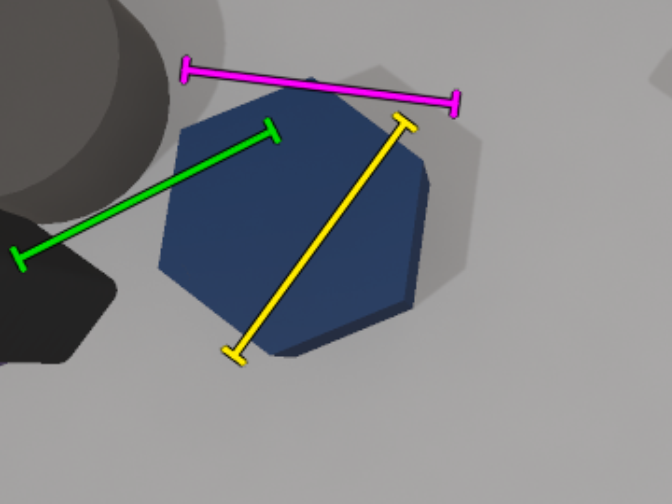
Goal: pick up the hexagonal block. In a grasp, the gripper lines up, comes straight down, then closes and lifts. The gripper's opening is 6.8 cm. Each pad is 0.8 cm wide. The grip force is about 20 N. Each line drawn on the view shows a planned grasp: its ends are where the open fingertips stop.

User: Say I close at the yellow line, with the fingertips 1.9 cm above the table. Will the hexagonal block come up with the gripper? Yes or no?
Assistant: Yes
